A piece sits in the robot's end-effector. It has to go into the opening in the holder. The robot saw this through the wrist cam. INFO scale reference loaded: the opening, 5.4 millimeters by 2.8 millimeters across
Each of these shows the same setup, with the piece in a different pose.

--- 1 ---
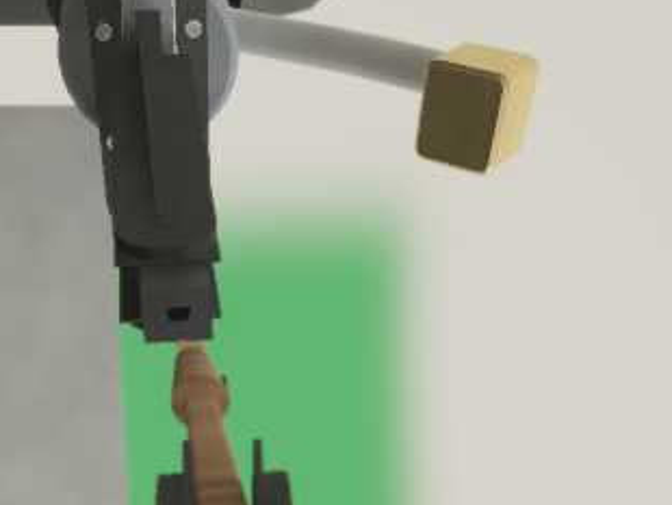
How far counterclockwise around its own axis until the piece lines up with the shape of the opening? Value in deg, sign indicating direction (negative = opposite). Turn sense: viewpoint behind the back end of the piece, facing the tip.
-1
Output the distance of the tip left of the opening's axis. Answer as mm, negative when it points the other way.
-1.5
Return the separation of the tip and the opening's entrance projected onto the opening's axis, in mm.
12.8

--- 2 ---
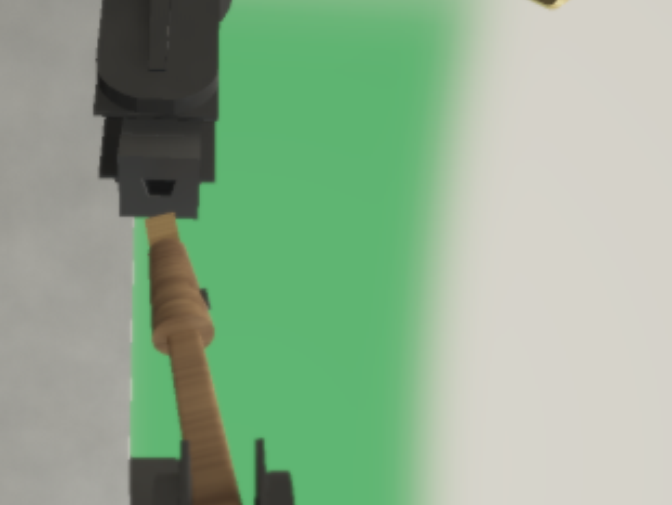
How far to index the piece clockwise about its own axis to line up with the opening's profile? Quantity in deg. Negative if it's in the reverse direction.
13
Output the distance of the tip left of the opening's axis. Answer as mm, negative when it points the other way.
-0.7
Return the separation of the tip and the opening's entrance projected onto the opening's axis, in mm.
9.7

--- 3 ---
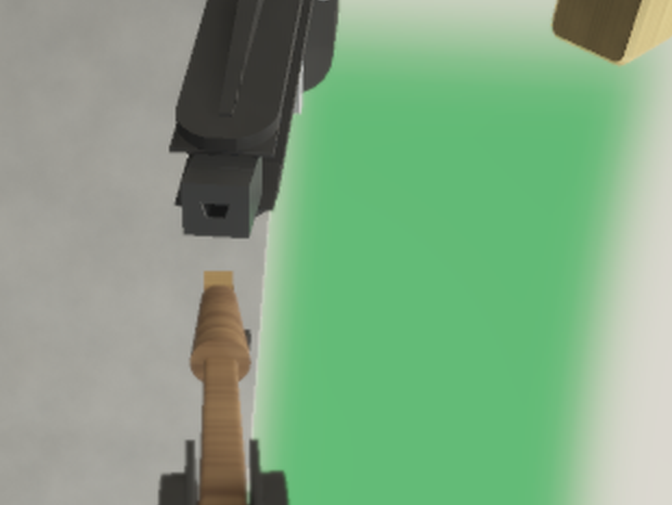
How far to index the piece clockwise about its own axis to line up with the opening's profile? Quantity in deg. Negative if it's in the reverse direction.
-2
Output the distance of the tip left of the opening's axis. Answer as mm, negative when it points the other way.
-4.6
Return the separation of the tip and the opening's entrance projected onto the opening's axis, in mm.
29.3

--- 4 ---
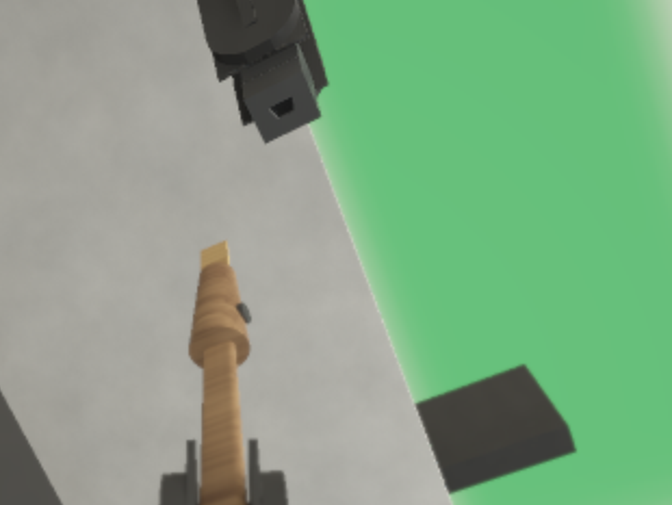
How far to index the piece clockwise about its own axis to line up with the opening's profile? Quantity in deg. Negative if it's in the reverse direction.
0
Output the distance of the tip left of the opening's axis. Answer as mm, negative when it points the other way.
15.7
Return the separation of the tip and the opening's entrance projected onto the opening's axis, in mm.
58.5

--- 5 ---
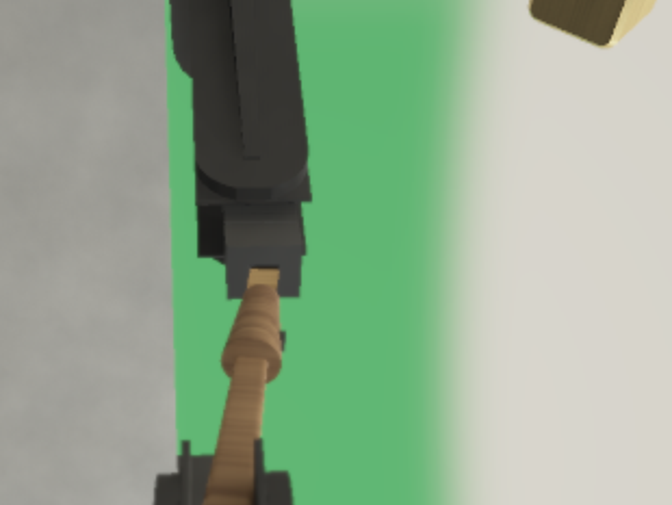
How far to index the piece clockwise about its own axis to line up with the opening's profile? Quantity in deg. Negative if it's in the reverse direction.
0
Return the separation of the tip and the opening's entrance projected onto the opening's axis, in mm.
7.0

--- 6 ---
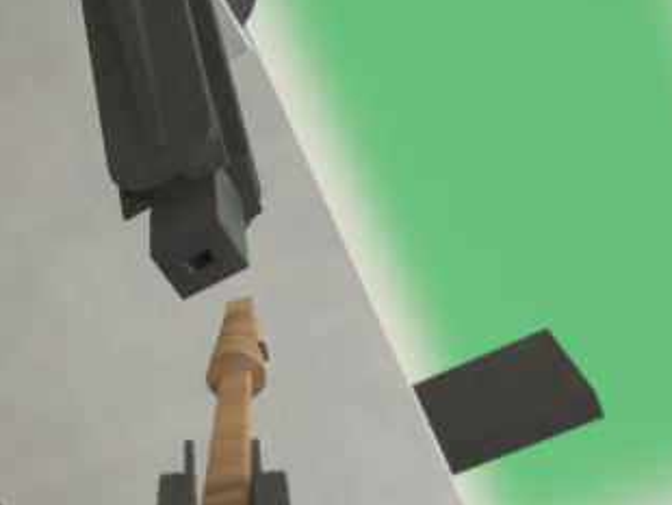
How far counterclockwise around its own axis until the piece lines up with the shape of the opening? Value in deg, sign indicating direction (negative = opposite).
11
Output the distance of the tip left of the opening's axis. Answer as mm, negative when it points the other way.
-6.9
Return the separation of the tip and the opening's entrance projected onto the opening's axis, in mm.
1.9

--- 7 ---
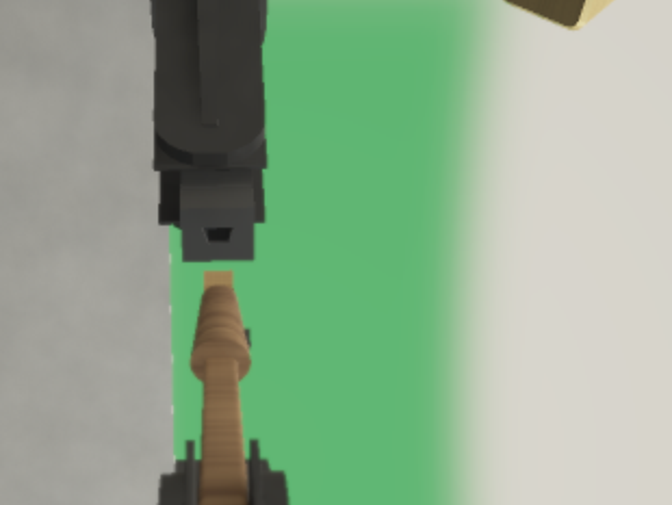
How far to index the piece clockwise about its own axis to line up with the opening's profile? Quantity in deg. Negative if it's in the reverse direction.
0
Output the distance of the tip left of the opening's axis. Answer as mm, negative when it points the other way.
0.0
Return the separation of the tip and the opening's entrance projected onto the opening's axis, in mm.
14.6

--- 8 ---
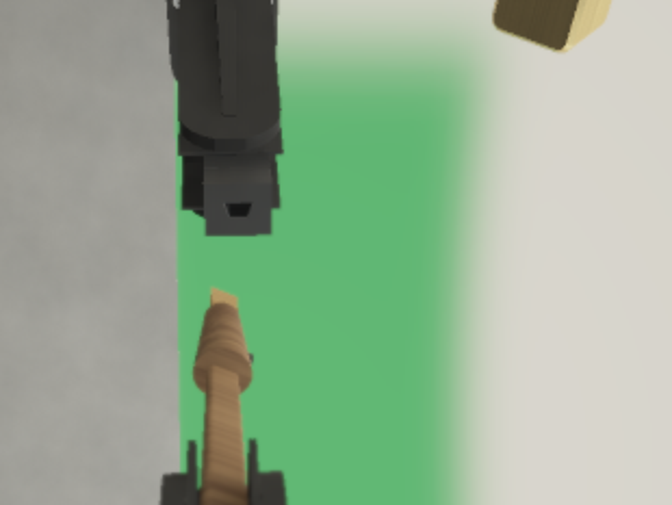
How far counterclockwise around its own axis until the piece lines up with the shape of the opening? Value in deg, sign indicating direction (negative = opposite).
25
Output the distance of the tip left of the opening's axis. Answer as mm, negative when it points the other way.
3.9
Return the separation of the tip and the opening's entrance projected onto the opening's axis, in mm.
30.3
